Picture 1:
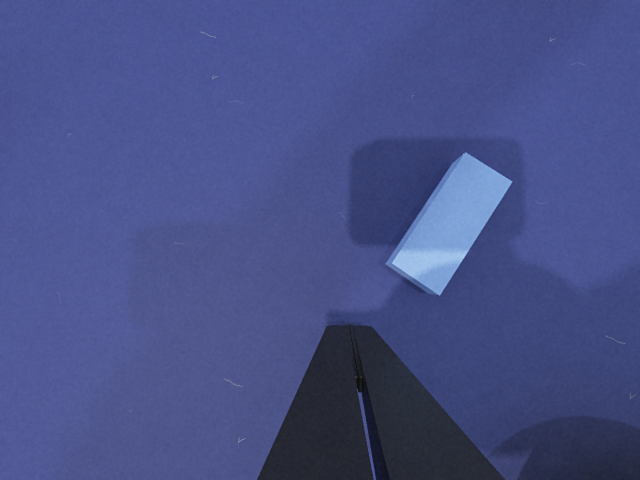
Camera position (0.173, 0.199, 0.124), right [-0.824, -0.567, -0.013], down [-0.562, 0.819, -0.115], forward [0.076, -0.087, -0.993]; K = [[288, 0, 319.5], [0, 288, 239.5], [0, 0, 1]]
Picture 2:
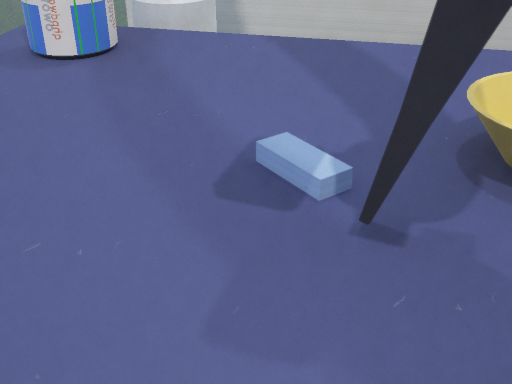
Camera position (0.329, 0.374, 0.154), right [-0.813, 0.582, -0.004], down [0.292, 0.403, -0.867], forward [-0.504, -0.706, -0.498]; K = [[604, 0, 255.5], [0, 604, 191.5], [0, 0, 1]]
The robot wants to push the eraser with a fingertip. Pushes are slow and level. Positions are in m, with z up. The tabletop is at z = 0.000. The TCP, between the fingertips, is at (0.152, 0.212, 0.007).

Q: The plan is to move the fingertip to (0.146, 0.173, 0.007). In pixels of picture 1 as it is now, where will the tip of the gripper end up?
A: (414, 256)

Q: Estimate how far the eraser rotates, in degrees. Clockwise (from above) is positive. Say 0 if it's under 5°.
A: 0

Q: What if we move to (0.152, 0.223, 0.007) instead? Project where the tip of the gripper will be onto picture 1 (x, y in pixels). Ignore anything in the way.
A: (333, 353)

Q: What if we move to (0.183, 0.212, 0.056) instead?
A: (254, 292)
